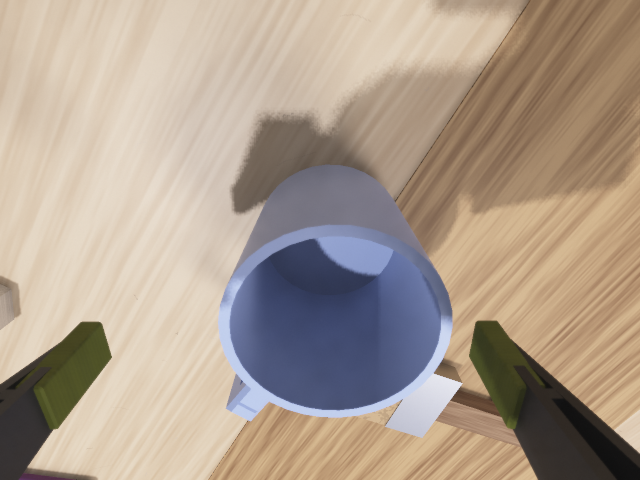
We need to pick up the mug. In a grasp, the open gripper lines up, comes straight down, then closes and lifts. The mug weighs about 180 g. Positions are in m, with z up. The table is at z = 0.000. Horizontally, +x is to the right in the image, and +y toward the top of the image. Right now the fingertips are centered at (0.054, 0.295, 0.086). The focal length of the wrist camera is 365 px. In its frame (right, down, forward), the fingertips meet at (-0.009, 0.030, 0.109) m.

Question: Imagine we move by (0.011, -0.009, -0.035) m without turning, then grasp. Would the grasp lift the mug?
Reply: Yes.

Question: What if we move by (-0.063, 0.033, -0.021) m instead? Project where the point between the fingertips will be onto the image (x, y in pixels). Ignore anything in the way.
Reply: (91, 211)

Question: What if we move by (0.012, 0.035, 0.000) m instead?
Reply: (330, 229)

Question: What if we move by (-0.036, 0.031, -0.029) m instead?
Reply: (186, 209)

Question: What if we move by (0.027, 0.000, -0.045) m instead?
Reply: (364, 268)

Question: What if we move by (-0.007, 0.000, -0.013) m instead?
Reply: (272, 313)

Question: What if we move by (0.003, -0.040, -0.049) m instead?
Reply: (308, 341)

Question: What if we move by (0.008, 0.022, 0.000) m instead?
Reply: (316, 272)
